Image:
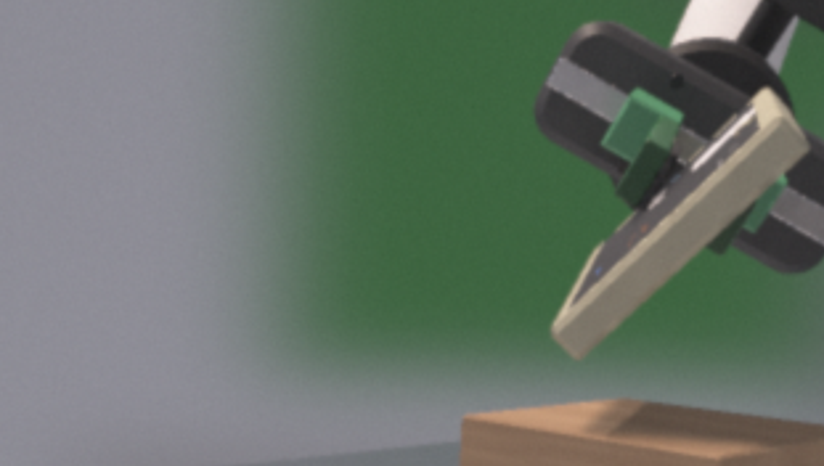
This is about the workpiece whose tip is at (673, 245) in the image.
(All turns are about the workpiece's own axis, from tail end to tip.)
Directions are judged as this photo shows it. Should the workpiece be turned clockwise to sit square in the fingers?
No
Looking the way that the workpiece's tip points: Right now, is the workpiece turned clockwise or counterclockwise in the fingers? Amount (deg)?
Counterclockwise, 15 deg
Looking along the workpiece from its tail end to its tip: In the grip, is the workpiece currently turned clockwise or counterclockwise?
Counterclockwise
